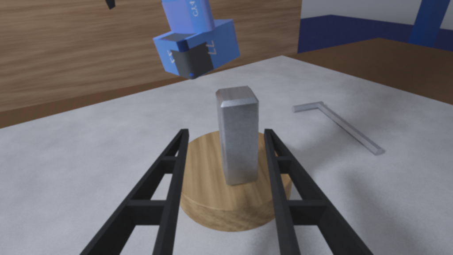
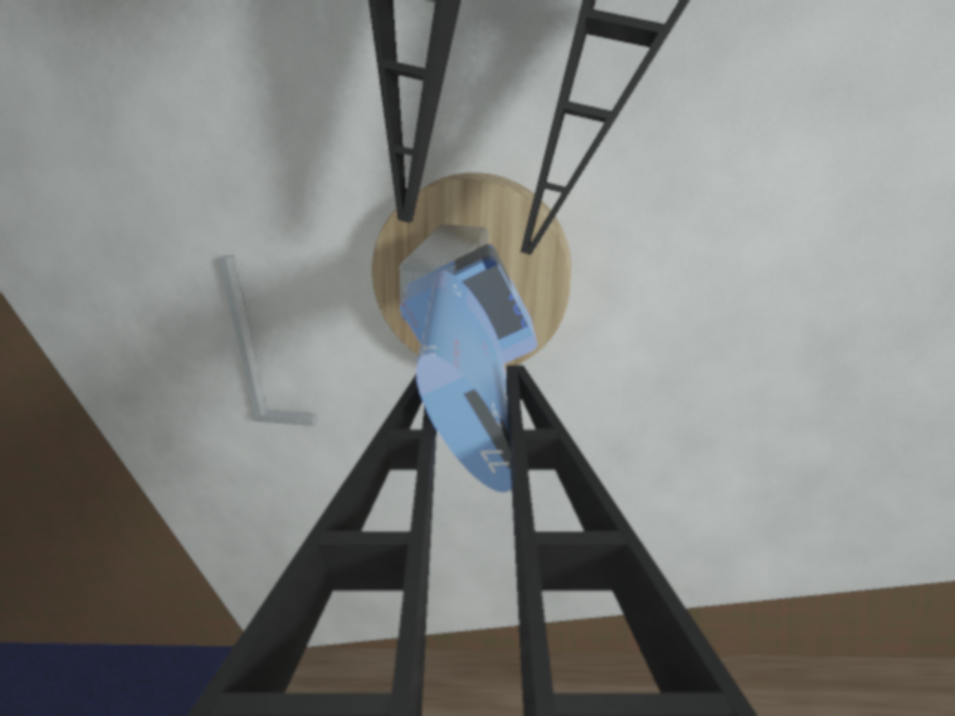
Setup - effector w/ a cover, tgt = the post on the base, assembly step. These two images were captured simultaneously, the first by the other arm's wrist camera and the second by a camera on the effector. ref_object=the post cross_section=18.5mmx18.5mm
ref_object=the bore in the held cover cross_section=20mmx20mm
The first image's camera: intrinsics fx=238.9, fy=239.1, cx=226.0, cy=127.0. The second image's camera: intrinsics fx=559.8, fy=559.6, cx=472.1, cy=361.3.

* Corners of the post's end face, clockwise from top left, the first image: (218, 88), (247, 85), (255, 97), (223, 101)
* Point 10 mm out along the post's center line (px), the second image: (420, 309)
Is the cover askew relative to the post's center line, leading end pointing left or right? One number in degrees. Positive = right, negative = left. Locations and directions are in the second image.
-10
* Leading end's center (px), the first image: (201, 63)
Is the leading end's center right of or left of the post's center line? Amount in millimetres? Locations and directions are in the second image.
Right, 15.3 mm
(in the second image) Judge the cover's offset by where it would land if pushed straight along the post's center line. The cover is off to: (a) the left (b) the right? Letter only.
b
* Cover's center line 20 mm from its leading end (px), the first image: (186, 12)
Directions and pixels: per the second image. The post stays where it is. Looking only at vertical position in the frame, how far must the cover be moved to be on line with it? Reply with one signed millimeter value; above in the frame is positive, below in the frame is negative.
-5.3 mm
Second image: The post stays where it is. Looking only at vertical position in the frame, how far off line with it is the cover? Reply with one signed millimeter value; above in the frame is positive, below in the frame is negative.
+5.3 mm
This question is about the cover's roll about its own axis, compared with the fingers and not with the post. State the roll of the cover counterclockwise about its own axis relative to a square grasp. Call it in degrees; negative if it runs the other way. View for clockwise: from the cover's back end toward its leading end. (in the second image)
+27
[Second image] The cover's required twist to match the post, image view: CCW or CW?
CW
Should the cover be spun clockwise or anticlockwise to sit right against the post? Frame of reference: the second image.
clockwise
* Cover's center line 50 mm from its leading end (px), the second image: (468, 409)
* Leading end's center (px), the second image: (469, 305)
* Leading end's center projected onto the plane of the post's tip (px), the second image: (481, 282)
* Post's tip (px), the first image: (236, 92)
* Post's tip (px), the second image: (429, 297)
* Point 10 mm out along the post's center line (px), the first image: (235, 72)
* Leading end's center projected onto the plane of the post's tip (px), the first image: (206, 101)
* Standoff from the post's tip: 17.7 mm
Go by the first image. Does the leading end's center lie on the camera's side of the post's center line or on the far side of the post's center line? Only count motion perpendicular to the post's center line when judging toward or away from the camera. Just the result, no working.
Camera's side
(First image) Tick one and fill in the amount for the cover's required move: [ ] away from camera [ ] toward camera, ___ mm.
Away from camera, 7.5 mm
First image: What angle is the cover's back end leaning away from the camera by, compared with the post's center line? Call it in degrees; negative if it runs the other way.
-1
